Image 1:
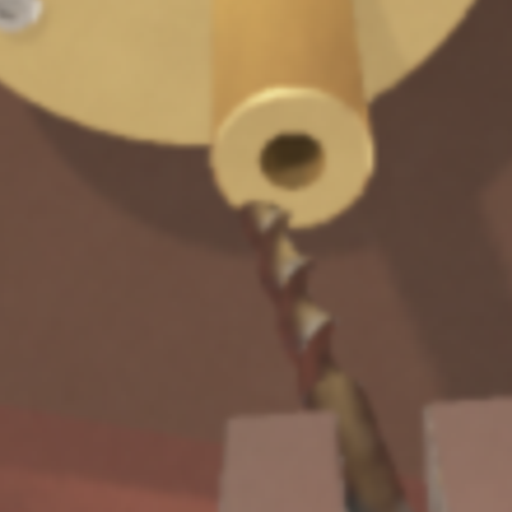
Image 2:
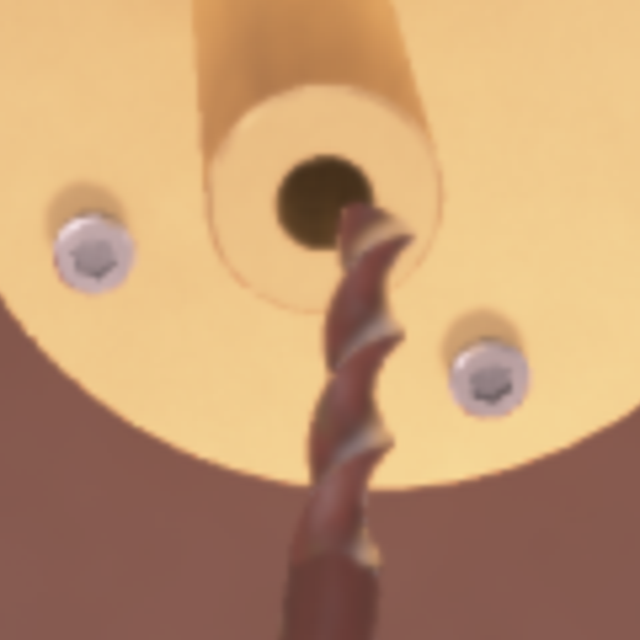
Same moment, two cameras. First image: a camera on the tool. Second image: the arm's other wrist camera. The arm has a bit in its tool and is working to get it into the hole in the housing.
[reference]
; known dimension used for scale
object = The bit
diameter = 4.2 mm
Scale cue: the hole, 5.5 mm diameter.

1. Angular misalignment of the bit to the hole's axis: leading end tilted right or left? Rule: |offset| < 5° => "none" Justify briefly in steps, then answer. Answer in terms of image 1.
Leading end at [265, 212]
30 mm back along its center line: [324, 373]
If it were straight, that would be at [275, 440]
The difference has a component of 52.0 px right
At about 14.96 px/mm, that's 52.0 / 14.96 = 3.5 mm
Its rear end leans asin(3.5 / 30) = 7° that way, so its leading end points left
Answer: Left
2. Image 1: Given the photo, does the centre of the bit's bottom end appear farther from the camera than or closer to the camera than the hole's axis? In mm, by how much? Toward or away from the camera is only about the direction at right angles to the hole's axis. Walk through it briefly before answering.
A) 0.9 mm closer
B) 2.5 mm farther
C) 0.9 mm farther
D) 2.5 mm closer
Image 1: leading end at [265, 212], hole at [292, 161]
Image 2: leading end at [378, 224], hole at [324, 203]
Let g be the gap along the axis, d the offset away from image 1's camera, and s the offset to the right in image 1
s ≈ -2.4 mm
In image 1 it looks 3.9 mm out along the axis: 0.49 g + 0.87 d + 0.01 s = 3.9
In image 2 it looks 1.6 mm out along the axis: 0.31 g - 0.93 d - 0.21 s = 1.6
Solving: g = 6.3 mm, d = 0.9 mm
Answer: C
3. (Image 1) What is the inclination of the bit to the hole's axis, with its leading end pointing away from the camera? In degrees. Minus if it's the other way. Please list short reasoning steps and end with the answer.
Leading end at [265, 212]
30 mm back along its center line: [324, 373]
If it were straight, that would be at [275, 440]
The difference has a component of 58.4 px closer to the camera
At about 12.13 px/mm, that's 58.4 / 12.13 = 4.8 mm
Its rear end leans asin(4.8 / 30) = 9° that way, so its leading end points farther from the camera
Answer: 9
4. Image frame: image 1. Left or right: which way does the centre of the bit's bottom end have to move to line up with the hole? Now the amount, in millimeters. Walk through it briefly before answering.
Leading end at [265, 212], hole at [292, 161]
Gap along the axis ≈ 6.3 mm
Pushed straight in, it lands at [263, 172]
Its miss has a component of 29.8 px left
Scale that way ≈ 12.3 px/mm
Offset = 29.8 / 12.3 = 2.4 mm
Answer: Right, 2.4 mm
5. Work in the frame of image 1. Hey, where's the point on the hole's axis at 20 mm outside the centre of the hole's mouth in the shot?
[302, 294]
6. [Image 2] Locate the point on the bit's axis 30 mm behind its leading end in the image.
[340, 531]
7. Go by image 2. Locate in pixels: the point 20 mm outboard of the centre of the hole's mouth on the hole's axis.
[347, 330]
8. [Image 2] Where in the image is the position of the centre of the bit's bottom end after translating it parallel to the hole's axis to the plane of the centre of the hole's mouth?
[370, 187]
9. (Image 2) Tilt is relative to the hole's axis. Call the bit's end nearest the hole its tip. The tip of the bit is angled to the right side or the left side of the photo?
It is angled to the right side.
